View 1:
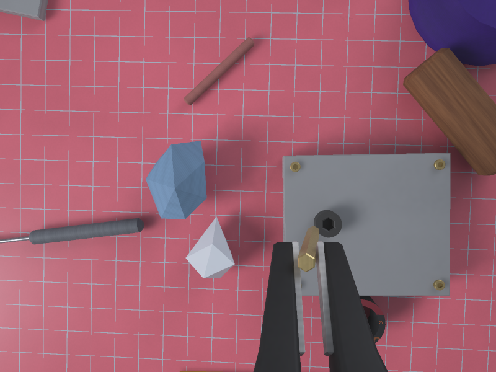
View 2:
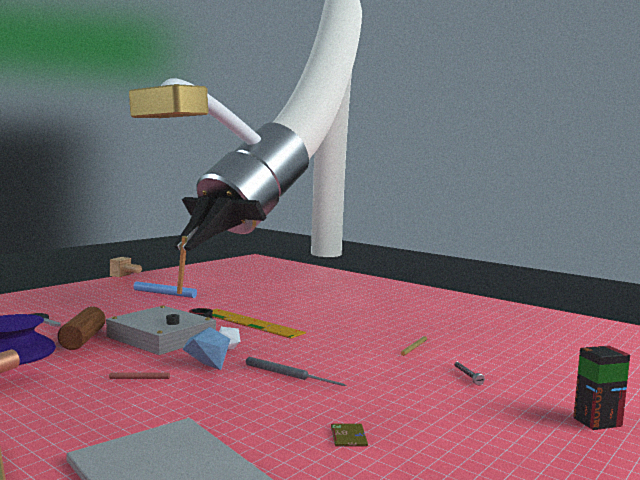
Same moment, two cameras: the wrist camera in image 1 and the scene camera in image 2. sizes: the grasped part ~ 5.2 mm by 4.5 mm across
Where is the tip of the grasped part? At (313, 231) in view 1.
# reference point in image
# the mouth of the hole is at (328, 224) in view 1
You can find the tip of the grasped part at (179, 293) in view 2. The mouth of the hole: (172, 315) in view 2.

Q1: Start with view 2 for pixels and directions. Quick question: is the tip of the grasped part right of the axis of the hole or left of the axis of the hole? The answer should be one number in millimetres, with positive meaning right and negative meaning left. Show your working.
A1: Tip at (179, 293), hole at (172, 315)
Gap along the axis ≈ 23.4 mm
Pushed straight in, it lands at (179, 317)
Its miss has a component of 6.5 px right
Scale that way ≈ 1.1 px/mm
Offset = 6.5 / 1.1 = 5.9 mm
Answer: 5.9
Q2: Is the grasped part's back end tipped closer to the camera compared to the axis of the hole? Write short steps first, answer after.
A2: If it were straight, the grasped part would be seen about 76° from end-on
It's seen about 70° from end-on
Its back end leans 76 - 70 = 6° closer to the camera, so its tip points farther from the camera
Answer: Yes
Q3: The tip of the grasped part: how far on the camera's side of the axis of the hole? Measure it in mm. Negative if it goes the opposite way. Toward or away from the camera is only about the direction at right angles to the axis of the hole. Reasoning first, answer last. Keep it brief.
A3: Tip at (179, 293), hole at (172, 315)
Gap along the axis ≈ 23.4 mm
Pushed straight in, it lands at (179, 317)
Its miss has a component of 2.2 px closer to the camera
Scale that way ≈ 0.29 px/mm
Offset = 2.2 / 0.29 = 7.6 mm
Answer: 7.6
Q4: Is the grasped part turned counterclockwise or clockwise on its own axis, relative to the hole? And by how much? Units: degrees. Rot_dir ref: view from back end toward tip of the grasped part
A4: Clockwise, 1 deg
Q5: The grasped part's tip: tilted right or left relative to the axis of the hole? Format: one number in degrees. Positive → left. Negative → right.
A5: 5
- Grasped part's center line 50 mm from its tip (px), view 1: (307, 258)
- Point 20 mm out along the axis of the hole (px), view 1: (336, 231)
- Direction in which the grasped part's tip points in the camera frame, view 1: [0.19, -0.04, 0.98]
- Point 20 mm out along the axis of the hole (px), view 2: (172, 295)
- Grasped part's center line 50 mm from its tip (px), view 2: (184, 241)
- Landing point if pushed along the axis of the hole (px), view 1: (307, 224)
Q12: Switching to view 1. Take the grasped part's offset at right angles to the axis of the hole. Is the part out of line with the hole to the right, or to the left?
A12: left
